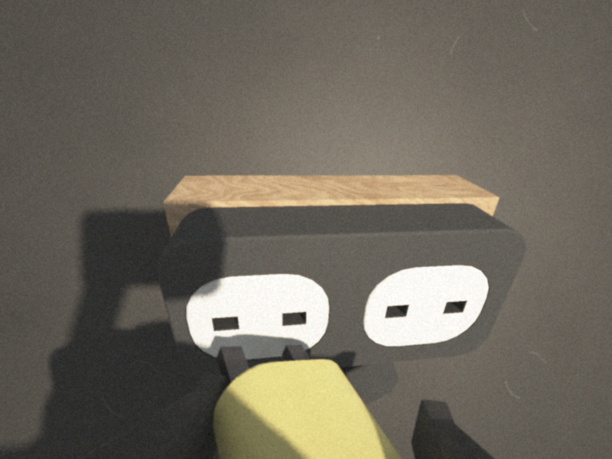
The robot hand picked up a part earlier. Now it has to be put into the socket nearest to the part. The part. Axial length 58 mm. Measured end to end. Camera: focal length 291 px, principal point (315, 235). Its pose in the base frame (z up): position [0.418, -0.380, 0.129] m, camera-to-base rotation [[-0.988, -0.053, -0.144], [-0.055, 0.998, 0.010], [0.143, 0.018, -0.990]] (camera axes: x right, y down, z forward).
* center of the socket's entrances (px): (260, 321)
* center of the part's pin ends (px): (262, 349)
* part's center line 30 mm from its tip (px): (302, 440)
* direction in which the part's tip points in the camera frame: [-0.46, -0.42, 0.78]
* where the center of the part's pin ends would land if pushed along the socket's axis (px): (262, 334)
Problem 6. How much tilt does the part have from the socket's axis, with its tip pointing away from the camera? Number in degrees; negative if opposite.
3
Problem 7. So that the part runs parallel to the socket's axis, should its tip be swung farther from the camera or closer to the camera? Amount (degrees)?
closer, 3 degrees
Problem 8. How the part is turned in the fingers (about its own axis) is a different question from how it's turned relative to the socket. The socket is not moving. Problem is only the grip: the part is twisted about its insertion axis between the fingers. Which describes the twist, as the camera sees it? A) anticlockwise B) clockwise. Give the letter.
B
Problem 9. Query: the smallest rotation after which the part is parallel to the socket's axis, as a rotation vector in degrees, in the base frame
[-3, 17, -9]
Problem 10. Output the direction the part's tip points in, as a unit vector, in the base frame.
[0.37, -0.38, -0.85]
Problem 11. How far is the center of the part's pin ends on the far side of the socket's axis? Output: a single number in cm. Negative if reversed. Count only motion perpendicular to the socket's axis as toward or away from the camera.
0.61
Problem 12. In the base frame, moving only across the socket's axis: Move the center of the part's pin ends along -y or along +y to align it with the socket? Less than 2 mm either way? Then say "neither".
-y
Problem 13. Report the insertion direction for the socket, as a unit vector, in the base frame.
[0.04, -0.46, -0.89]
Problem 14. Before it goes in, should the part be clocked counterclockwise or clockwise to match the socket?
counterclockwise
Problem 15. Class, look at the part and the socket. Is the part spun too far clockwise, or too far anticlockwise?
clockwise
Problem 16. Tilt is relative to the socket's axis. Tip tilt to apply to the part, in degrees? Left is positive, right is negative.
-19°
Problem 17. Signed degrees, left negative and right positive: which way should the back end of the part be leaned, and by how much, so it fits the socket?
-19°
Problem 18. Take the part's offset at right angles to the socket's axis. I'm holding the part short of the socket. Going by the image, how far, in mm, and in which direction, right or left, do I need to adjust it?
0.7 mm, left
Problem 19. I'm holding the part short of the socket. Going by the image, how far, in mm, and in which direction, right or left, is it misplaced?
0.7 mm, right
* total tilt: 20 degrees
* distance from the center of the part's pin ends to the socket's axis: 0.61 cm
